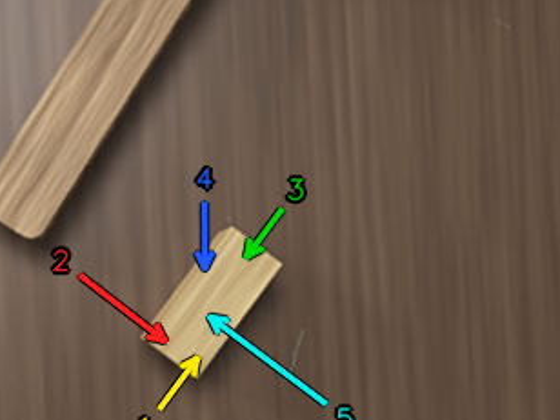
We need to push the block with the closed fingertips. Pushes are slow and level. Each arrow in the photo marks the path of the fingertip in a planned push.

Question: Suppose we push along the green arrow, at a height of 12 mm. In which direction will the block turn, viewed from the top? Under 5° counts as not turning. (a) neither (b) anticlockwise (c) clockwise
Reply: a
